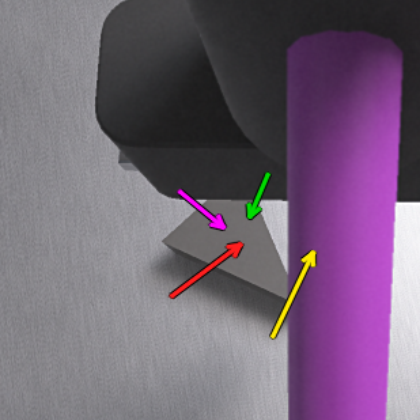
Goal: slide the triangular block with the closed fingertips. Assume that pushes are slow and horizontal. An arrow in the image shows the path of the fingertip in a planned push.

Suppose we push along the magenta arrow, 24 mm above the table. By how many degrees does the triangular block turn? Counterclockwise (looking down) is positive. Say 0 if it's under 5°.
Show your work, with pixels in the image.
The push goes from (179, 191) to (223, 227).
In the image, it goes mostly right.
The center of mass is at (238, 244).
The push's line passes through the center of mass.
Pushing right, through the center of mass, slides it with almost no turn.
Answer: 0
